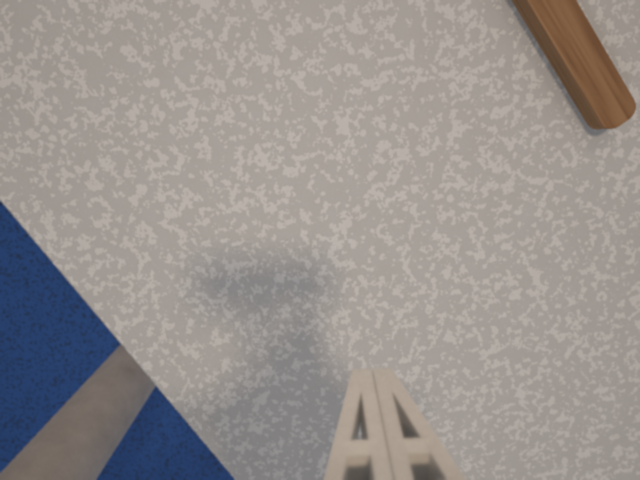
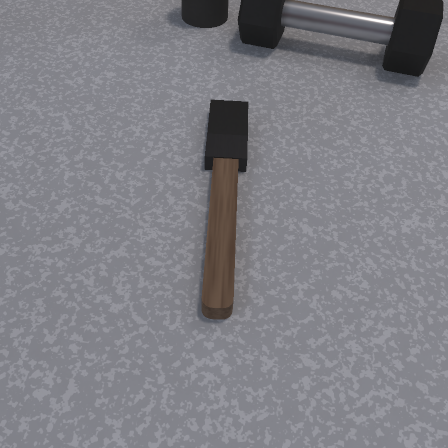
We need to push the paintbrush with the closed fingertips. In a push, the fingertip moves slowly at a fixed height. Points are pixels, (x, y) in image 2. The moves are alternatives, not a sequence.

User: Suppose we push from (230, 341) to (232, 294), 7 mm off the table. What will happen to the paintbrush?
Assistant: It slides along with almost no turn.

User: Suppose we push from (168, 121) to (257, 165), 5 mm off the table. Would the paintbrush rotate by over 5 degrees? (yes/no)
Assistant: yes

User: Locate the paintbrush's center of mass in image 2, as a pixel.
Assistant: (224, 178)

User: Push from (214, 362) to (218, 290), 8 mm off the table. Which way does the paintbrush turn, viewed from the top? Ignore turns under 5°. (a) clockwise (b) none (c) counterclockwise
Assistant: b

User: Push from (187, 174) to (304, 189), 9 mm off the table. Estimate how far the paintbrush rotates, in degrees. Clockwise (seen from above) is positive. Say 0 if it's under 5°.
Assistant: -33

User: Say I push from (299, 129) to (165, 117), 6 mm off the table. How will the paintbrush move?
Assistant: It slides, and turns counterclockwise by about 35° (seen from above).

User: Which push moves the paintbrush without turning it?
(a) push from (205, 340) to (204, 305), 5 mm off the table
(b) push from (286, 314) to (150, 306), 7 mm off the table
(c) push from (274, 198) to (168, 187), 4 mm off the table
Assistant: (a)

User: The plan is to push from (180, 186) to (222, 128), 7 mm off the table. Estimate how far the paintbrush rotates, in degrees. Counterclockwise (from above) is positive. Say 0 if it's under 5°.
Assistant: -14

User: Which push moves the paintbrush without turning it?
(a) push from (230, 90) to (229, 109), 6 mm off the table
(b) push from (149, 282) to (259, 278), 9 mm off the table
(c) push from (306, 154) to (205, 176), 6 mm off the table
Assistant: (a)
